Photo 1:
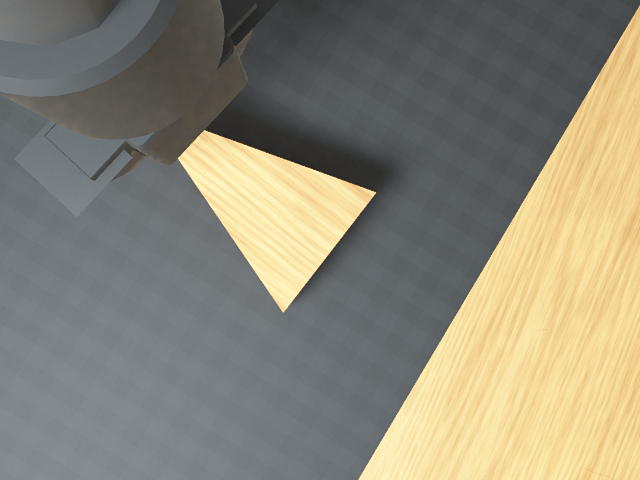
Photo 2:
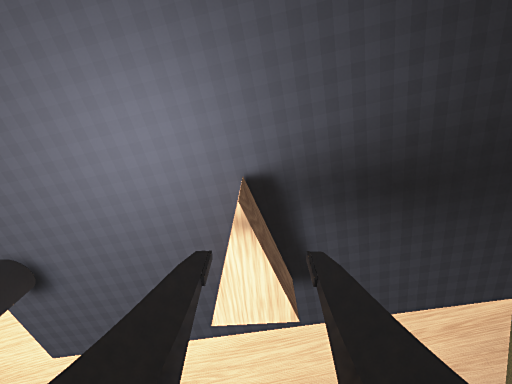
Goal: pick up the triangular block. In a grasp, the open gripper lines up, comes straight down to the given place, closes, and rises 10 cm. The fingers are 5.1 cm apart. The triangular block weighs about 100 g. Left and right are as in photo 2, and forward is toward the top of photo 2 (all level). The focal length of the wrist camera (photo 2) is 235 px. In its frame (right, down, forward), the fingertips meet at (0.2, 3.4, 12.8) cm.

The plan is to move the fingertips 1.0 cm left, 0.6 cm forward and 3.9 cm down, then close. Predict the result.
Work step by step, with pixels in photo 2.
Open fingertips: (206, 210) and (281, 210)
Their height above the table: 3.1 cm
Way in: clear.
The fingers overlap it by 1.3 cm from their tips.
Width at the pads: 0.9 cm
Once gripped, the pads press on it about 20° from head-on.
Weight: about 100 g
Center of mass: (251, 268), 6.0 cm horizontally from the middle of where it's gripped
The pads can hold that.
Answer: It's held firmly, and lifts cleanly.

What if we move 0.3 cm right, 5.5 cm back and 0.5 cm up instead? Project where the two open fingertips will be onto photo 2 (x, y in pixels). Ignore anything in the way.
(223, 329) and (304, 330)

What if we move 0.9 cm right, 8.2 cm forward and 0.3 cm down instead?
(220, 91) and (344, 91)

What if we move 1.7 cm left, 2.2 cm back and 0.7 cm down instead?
(189, 274) and (272, 275)

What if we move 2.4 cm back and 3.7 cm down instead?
(224, 247) and (294, 247)

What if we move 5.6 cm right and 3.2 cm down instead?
(304, 223) and (381, 224)
